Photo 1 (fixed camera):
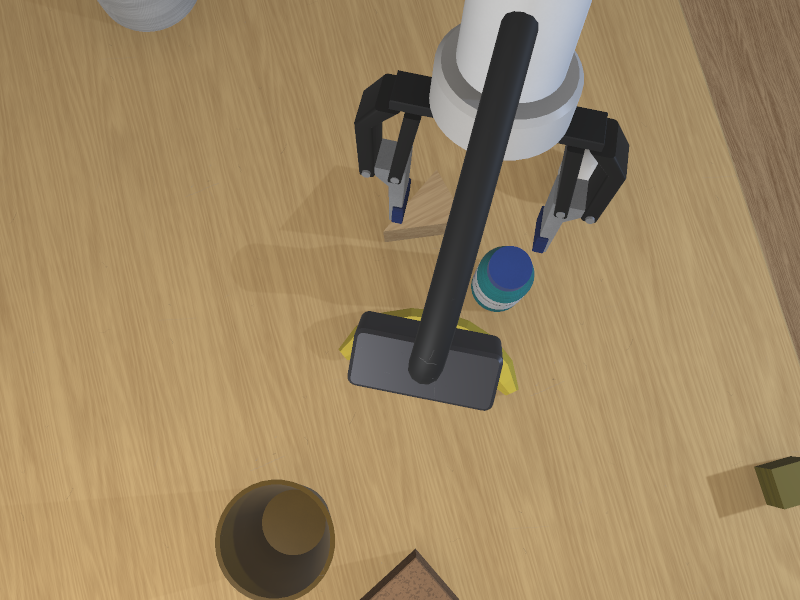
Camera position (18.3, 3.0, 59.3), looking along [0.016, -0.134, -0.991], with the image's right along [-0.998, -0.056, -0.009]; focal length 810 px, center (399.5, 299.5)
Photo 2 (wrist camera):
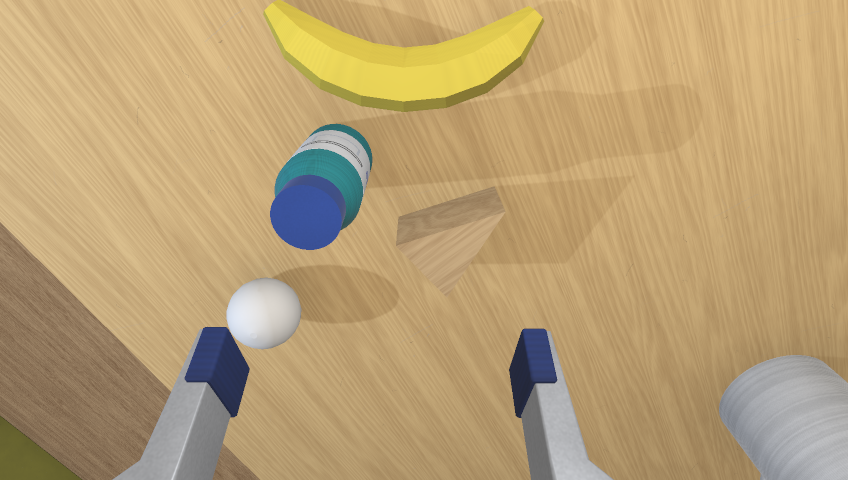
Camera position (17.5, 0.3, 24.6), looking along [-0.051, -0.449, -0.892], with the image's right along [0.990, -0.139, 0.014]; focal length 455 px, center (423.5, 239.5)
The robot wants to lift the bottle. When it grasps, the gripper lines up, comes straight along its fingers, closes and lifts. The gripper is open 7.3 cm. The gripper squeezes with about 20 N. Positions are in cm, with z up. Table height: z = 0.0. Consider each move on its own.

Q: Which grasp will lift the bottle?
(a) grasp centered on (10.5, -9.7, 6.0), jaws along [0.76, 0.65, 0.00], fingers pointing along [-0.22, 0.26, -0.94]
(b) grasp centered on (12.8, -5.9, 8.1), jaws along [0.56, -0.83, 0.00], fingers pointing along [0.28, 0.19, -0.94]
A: (b)
